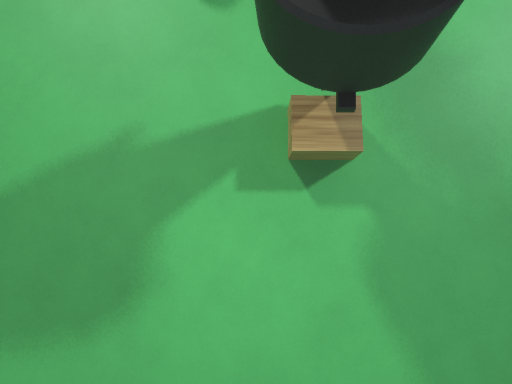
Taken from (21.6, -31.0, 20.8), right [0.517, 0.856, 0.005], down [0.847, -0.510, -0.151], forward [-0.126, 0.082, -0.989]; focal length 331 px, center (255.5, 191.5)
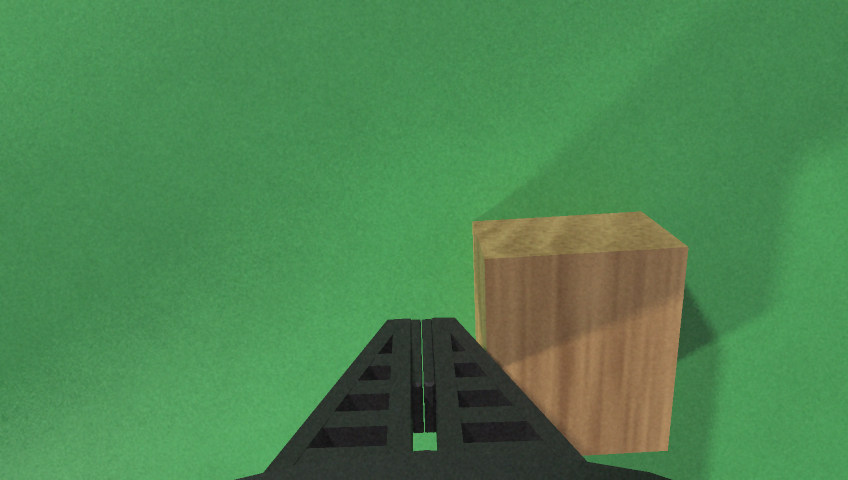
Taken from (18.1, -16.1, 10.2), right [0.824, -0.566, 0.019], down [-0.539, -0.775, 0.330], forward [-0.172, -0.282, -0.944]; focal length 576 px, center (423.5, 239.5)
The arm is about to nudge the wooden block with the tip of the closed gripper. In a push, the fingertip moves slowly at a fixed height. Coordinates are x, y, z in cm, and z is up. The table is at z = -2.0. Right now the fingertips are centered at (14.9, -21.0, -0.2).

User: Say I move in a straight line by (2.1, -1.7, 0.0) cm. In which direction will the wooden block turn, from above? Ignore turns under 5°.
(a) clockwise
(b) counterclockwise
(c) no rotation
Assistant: c

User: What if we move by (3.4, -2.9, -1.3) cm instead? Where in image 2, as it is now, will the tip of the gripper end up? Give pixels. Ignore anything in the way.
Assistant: (614, 327)

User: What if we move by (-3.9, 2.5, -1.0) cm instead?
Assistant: (207, 327)
